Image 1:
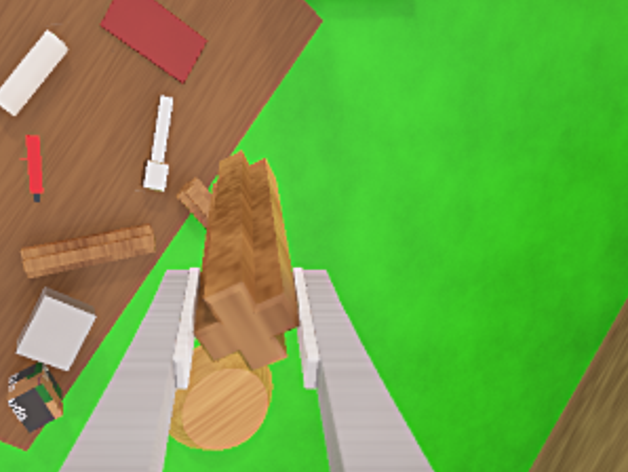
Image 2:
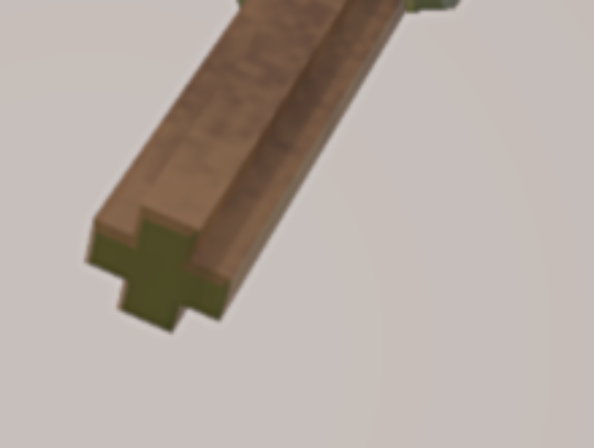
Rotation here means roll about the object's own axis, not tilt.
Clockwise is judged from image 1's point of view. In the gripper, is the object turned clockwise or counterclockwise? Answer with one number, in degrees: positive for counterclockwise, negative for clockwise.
+27
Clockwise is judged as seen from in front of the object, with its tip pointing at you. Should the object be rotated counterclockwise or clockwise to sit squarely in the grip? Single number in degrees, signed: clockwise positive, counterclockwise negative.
-27
